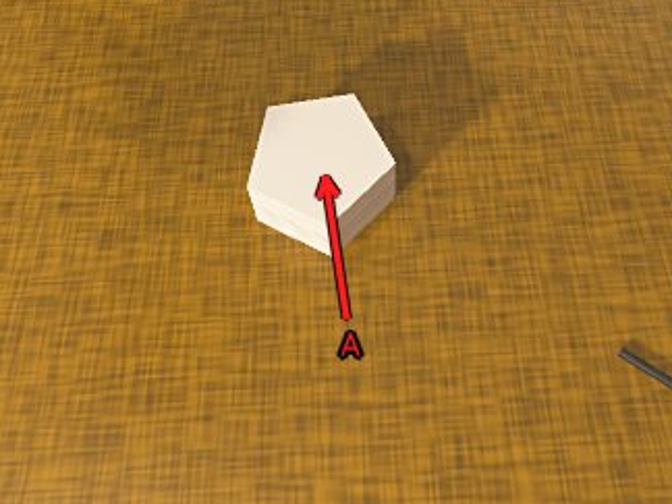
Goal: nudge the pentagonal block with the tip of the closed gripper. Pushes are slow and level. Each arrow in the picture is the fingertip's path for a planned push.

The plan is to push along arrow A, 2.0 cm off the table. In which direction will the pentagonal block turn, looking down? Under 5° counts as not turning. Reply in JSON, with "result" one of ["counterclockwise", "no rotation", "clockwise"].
{"result": "no rotation"}
